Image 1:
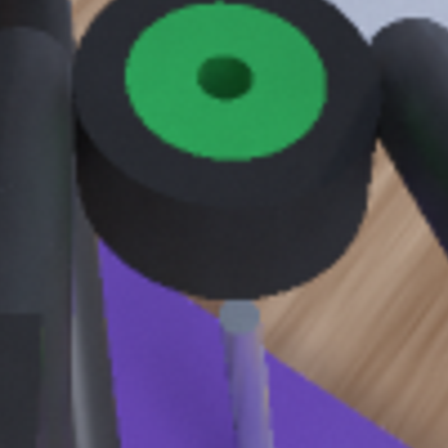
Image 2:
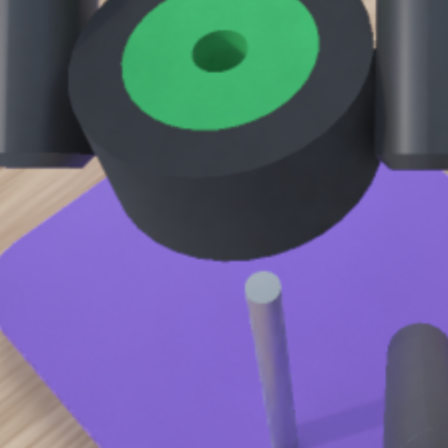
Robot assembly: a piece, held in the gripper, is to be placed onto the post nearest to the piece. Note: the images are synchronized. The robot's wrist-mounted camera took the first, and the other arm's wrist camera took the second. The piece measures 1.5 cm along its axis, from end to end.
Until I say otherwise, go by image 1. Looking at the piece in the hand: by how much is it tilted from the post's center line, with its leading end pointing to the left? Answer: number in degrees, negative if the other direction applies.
6

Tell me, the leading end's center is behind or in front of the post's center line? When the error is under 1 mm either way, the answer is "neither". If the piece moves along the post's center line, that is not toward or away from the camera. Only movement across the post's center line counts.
in front

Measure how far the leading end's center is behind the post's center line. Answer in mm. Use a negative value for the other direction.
-1.6

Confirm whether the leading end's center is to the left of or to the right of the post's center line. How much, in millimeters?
0.2 mm left
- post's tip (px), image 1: (239, 315)
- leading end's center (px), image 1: (220, 175)
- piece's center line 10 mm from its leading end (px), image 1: (223, 112)
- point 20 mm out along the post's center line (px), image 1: (226, 210)
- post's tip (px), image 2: (262, 287)
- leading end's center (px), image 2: (248, 145)
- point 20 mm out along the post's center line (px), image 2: (250, 201)
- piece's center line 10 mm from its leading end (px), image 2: (230, 85)
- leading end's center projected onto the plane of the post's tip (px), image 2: (265, 275)
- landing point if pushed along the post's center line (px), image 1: (239, 329)
